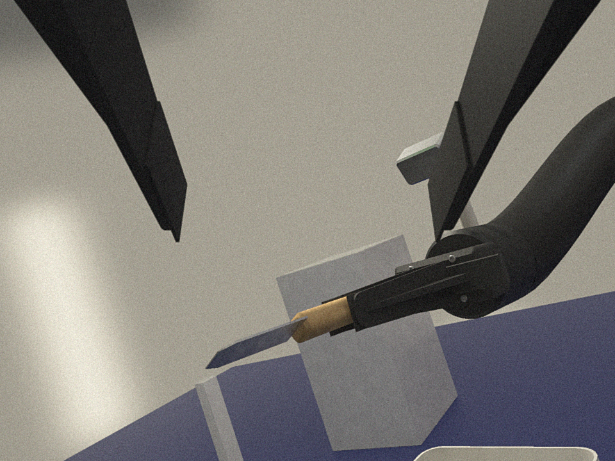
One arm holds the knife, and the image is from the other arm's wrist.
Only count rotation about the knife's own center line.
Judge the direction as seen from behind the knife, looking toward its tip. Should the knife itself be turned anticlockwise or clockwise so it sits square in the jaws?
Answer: Anticlockwise
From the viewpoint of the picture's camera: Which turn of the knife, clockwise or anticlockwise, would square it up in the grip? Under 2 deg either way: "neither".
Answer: Clockwise
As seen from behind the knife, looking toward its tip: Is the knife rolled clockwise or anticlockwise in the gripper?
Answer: Clockwise
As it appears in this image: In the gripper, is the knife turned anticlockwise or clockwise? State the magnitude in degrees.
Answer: 25 deg anticlockwise
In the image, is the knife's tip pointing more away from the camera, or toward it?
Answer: Toward
